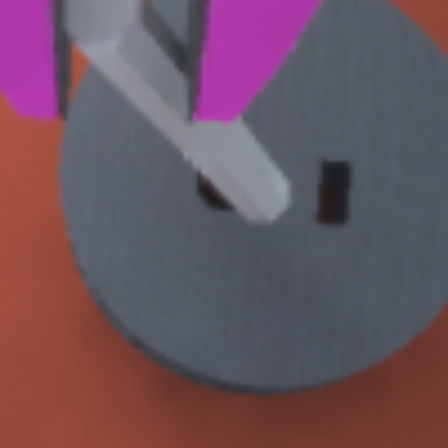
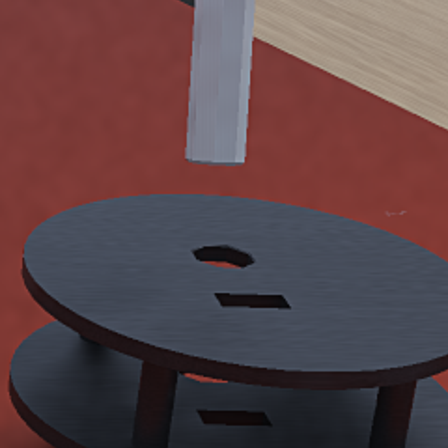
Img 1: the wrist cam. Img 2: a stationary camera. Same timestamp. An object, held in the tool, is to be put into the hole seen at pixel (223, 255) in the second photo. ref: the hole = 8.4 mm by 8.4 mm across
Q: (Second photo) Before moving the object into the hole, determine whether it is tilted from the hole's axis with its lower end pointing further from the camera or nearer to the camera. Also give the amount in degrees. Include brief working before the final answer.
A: If it were straight, the object would be seen about 71° from end-on
It's seen about 86° from end-on
Its tail end leans 86 - 71 = 15° further from the camera, so its lower end points nearer to the camera
Answer: 15 degrees nearer

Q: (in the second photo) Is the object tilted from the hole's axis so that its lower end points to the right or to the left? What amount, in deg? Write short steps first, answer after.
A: Lower end at (214, 163)
20 mm back along its center line: (224, 18)
If it were straight, that would be at (234, 24)
The difference has a component of 12.0 px to the left
At about 7.33 px/mm, that's 12.0 / 7.33 = 1.6 mm
Its tail end leans asin(1.6 / 20) = 5° that way, so its lower end points to the right
Answer: 5 degrees right

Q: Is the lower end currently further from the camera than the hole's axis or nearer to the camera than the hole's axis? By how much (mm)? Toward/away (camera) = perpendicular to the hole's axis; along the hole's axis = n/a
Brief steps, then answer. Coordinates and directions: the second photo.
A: The second photo: lower end at (214, 163), hole at (223, 255)
The first photo: lower end at (262, 195), hole at (225, 182)
Let g be the gap along the axis, d the offset away from the second photo's camera, and s the offset to the right in the second photo
s ≈ -3.1 mm
In the second photo it looks 12.5 mm out along the axis: 0.94 g + 0.35 d = 12.5
In the first photo it looks 5.4 mm across the axis (right is positive): -1.0 d + 0.05 s = 5.4
Solving: g = 15.4 mm, d = -5.6 mm
Answer: 5.6 mm nearer
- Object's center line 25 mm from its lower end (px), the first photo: (225, 153)
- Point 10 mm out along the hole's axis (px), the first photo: (230, 168)
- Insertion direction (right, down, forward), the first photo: [0.03, 0.20, 0.98]
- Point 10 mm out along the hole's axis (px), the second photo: (233, 190)
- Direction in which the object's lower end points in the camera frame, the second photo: [-0.05, 0.99, 0.16]
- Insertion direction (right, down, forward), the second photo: [-0.11, 0.90, 0.42]
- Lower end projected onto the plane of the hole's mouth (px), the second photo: (199, 266)
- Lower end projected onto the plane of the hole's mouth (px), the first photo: (252, 214)

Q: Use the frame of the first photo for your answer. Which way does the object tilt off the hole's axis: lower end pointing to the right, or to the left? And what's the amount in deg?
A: 16 degrees right

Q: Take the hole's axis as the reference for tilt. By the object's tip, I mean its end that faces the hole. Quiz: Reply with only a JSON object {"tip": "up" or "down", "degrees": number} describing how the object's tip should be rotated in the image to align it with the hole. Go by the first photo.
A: {"tip": "up", "degrees": 2}
